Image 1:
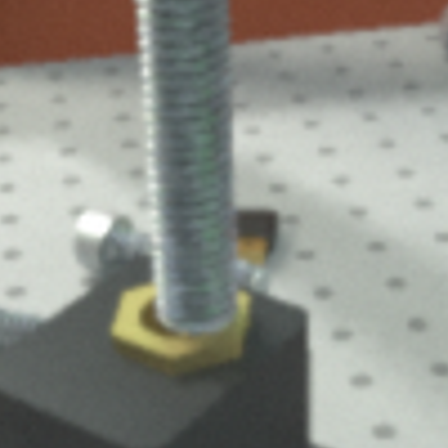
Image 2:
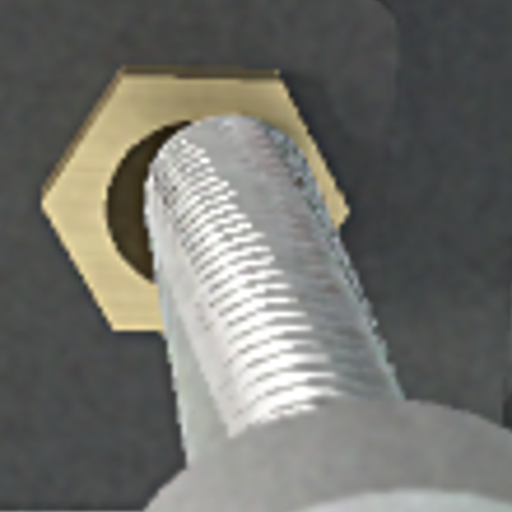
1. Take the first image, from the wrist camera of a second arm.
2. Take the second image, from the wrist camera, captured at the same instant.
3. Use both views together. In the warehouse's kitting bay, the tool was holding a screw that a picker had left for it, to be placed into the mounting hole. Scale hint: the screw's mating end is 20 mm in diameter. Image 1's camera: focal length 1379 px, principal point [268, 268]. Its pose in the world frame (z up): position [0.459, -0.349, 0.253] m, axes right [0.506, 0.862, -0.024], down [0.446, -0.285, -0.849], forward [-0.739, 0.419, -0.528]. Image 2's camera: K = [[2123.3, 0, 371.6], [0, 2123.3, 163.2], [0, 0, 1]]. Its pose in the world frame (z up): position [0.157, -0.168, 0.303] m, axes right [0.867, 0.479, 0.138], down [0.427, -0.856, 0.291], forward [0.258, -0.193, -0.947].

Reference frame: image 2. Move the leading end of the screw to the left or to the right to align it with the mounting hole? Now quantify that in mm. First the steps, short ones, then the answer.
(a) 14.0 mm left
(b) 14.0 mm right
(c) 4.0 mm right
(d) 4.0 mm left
Leading end at [228, 192], mounting hole at [196, 207]
Gap along the axis ≈ 0.3 mm
Pushed straight in, it lands at [228, 191]
Its miss has a component of 34.1 px to the right
Scale that way ≈ 8.59 px/mm
Offset = 34.1 / 8.59 = 4.0 mm
Final answer: d
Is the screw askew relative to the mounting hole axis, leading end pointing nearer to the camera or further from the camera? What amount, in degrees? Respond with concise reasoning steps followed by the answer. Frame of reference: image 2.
If it were straight, the screw would be seen about 18° from end-on
It's seen about 19° from end-on
Its tail end leans 19 - 18 = 1° further from the camera, so its leading end points nearer to the camera
Final answer: nearer, 1°
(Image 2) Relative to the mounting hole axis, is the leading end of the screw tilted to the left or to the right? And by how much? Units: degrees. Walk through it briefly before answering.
Leading end at [228, 192]
50 mm back along its center line: [275, 354]
If it were straight, that would be at [267, 353]
The difference has a component of 7.5 px to the right
At about 10.62 px/mm, that's 7.5 / 10.62 = 0.7 mm
Its tail end leans asin(0.7 / 50) = 1° that way, so its leading end points to the left
Final answer: left, 1°
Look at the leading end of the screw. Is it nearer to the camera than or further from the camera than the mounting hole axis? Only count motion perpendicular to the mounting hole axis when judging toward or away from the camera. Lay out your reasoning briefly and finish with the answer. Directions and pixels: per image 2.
Image 2: leading end at [228, 192], mounting hole at [196, 207]
Image 1: leading end at [198, 313], mounting hole at [181, 314]
Let g be the gap along the axis, d the offset away from image 2's camera, and s the offset to the right in image 2
s ≈ 4.0 mm
In image 2 it looks -1.1 mm out along the axis: 0.32 g + 0.95 d - 0.02 s = -1.1
In image 1 it looks -0.1 mm out along the axis: 0.83 g - 0.5 d - 0.24 s = -0.1
Solving: g = 0.3 mm, d = -1.2 mm
Final answer: nearer
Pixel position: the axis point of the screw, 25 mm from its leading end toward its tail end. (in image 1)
[194, 224]
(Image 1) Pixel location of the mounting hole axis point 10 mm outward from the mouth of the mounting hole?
[179, 279]
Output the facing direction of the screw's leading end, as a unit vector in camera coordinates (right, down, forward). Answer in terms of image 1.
[0.01, 0.84, 0.54]
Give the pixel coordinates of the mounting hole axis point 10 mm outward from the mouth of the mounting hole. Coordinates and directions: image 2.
[202, 235]
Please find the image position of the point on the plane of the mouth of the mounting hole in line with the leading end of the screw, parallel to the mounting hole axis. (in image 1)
[198, 314]
